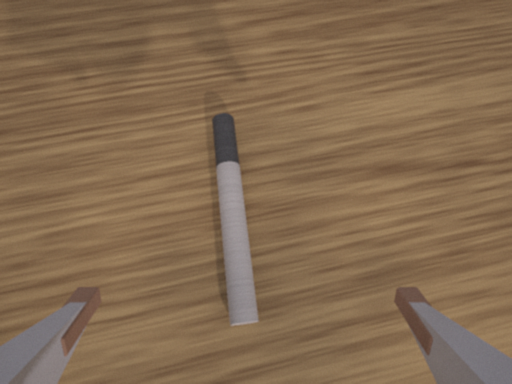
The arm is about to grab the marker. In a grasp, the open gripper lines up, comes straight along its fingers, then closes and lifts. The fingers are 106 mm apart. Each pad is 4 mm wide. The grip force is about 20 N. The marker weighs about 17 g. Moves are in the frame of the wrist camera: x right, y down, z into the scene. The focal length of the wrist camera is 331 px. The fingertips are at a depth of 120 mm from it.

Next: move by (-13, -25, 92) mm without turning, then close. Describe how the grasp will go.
It's held firmly, and lifts cleanly.
